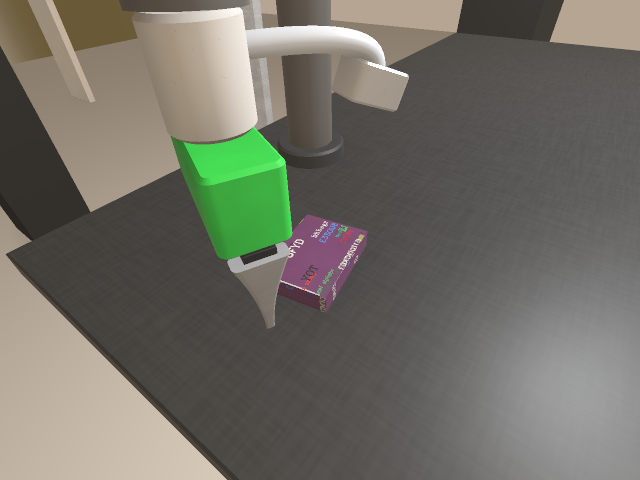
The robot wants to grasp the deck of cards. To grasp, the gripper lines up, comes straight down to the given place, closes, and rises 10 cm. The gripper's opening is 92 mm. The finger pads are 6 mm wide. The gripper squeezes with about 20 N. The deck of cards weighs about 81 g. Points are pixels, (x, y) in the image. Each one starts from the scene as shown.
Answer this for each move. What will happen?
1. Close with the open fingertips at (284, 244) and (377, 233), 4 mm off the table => It slips out as the fingers close.
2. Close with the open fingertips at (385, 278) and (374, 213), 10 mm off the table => The fingers miss it, and close on air.
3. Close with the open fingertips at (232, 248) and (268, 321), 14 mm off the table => The fingers miss it, and close on air.
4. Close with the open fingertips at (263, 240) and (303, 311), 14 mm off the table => It slips out as the fingers close.
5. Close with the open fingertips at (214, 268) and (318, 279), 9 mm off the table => A finger hits the deck of cards on the way in.
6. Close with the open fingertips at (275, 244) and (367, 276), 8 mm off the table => It's held firmly, and lifts cleanly.
